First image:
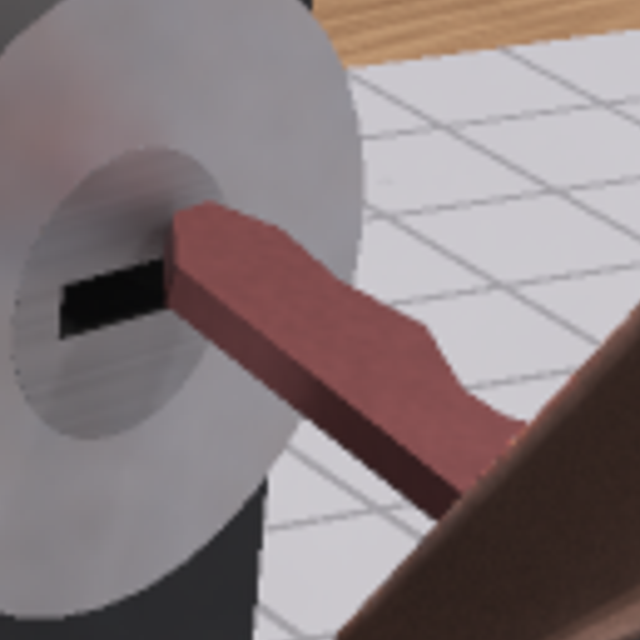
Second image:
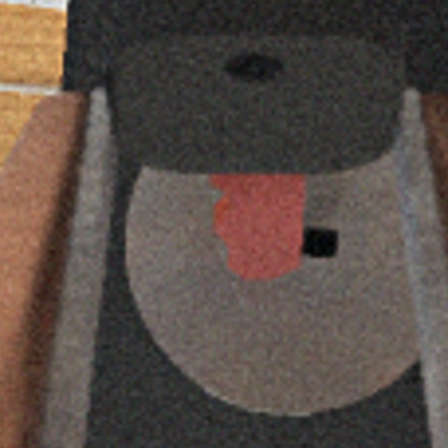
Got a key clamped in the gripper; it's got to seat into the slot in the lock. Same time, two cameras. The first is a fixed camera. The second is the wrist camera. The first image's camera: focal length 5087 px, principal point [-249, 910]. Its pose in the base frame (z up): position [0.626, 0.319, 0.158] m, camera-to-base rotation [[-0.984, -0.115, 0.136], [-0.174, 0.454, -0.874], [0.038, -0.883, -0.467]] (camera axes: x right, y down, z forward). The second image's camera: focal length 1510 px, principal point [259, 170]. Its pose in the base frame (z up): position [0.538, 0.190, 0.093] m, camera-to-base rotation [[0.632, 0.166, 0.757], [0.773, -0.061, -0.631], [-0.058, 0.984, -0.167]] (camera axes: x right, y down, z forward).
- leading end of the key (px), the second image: [258, 268]
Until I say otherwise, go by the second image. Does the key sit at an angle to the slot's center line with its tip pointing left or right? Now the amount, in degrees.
right, 1 degree
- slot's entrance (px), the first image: [123, 294]
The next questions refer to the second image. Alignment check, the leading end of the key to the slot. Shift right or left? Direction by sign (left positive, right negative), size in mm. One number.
-3.2
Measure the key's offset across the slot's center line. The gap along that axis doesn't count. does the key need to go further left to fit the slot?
no
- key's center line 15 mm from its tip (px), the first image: [421, 413]
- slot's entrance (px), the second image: [293, 241]
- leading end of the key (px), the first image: [185, 227]
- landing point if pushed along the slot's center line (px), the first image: [178, 223]
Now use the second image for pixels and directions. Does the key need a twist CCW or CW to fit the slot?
It needs a 3° twist CW.
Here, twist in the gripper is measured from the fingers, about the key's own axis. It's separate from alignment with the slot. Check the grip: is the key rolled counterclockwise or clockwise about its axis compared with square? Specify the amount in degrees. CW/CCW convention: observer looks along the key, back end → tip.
0 degrees
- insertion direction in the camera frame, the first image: [-0.64, -0.38, 0.67]
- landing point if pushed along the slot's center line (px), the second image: [258, 268]
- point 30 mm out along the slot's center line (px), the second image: [310, 189]
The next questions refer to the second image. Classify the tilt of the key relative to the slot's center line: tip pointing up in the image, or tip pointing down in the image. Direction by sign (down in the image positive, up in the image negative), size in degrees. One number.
16
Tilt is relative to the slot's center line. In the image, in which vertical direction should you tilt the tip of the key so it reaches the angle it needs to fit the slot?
Up
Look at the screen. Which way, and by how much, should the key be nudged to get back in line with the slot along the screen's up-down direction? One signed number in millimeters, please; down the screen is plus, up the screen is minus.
-2.5 mm
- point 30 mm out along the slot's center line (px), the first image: [633, 519]
